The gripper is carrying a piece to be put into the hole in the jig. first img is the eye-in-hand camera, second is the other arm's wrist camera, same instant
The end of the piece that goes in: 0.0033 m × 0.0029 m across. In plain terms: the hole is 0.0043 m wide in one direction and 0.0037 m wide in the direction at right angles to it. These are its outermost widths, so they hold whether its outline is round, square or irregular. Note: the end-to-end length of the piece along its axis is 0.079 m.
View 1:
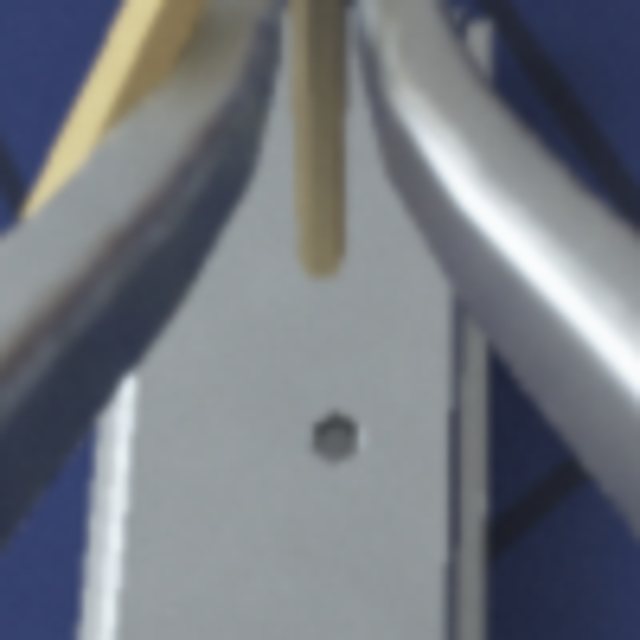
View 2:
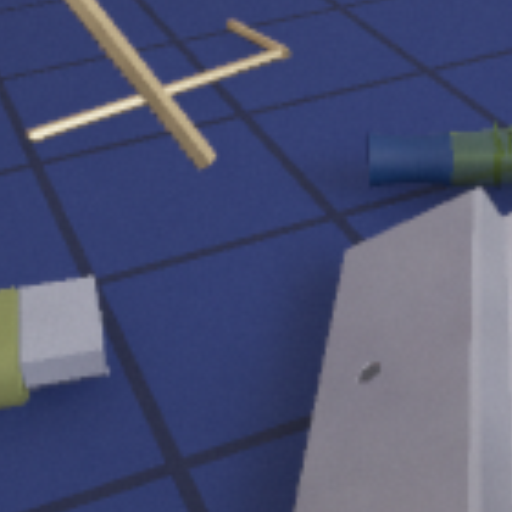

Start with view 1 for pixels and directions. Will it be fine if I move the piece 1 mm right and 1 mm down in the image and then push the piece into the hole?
Not yet. Turn the piece 19.7° counterclockwise, as seen from its back end. Then make that move, and guide it straight in.
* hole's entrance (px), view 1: (336, 437)
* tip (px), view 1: (321, 259)
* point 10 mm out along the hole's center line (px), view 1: (337, 405)
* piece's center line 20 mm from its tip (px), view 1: (320, 158)
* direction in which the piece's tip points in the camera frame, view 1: [-0.02, 0.49, 0.87]
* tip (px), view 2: (207, 162)
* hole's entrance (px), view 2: (368, 371)
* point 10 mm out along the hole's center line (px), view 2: (332, 325)
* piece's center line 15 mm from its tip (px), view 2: (139, 76)
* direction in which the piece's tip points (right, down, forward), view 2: [0.58, 0.75, 0.33]
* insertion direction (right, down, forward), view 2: [0.58, 0.75, 0.33]
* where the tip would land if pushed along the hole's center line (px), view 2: (375, 375)
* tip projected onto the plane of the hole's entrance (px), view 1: (322, 419)
